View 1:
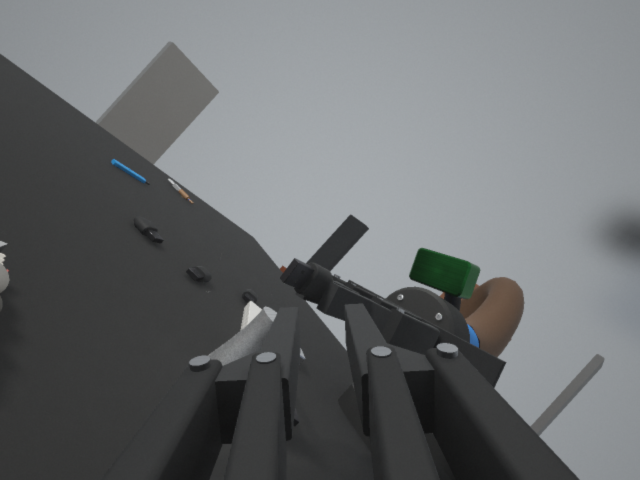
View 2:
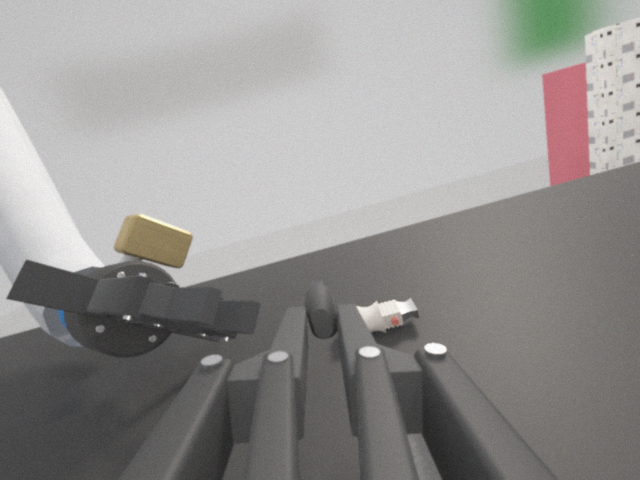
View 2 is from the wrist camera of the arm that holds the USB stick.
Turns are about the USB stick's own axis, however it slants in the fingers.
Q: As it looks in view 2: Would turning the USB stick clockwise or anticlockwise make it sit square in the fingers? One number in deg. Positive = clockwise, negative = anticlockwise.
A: 13

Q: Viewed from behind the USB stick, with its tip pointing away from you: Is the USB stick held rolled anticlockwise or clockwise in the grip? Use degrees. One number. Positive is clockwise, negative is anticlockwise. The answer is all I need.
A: -13

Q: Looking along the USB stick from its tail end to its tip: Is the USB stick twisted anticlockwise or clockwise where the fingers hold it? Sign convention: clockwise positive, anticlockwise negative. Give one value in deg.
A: -13

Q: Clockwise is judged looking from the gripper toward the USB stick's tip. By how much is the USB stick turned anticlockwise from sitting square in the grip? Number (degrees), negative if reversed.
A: 13

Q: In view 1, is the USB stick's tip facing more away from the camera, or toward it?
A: Toward
